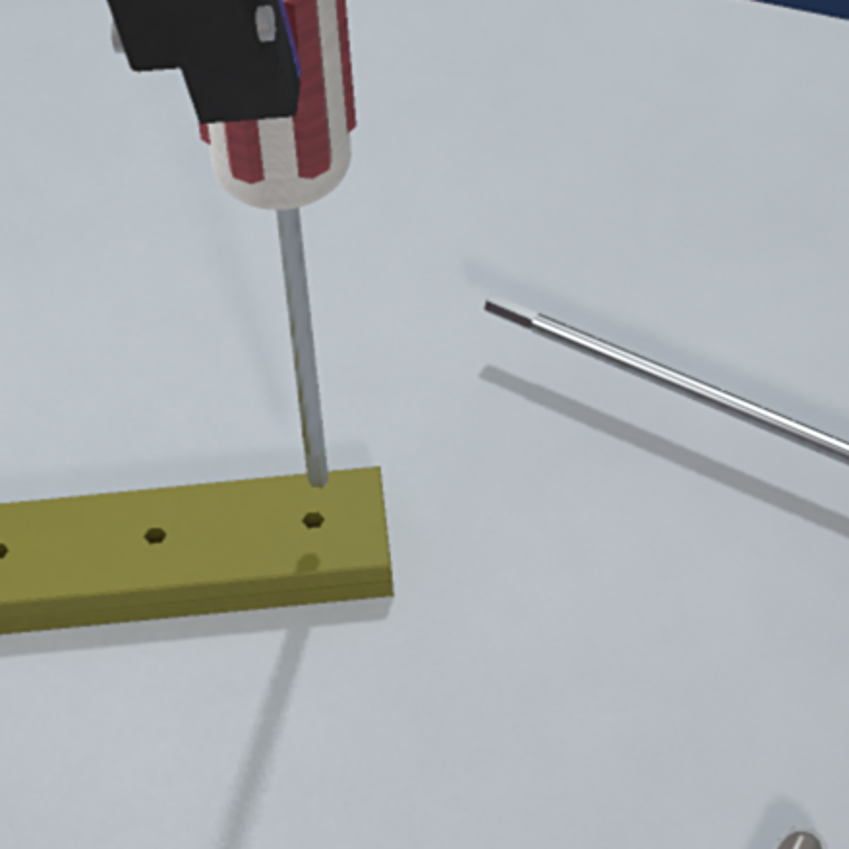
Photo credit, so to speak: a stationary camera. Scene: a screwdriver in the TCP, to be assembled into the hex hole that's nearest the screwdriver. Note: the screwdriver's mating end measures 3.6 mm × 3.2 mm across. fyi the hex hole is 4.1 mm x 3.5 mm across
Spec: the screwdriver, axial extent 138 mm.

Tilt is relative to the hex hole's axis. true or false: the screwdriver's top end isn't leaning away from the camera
true
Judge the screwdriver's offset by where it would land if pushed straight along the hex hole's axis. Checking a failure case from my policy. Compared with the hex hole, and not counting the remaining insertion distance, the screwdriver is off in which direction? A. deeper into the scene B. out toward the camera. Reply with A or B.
B
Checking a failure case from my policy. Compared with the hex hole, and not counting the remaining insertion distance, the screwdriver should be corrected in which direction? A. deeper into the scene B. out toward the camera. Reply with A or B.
A
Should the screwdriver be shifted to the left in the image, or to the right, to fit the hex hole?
It should be shifted to the left.
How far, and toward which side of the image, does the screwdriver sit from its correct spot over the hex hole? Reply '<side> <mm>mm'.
right 1.5mm
